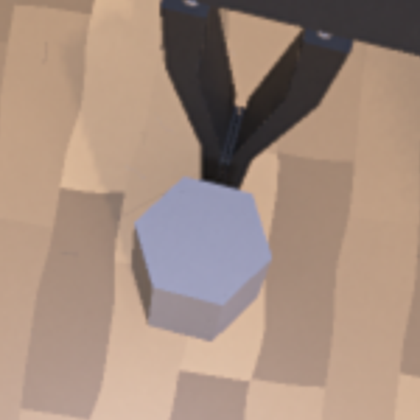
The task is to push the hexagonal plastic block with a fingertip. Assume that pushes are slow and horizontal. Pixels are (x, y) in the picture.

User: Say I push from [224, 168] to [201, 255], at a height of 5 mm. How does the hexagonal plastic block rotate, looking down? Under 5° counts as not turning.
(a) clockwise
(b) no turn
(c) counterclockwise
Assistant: b
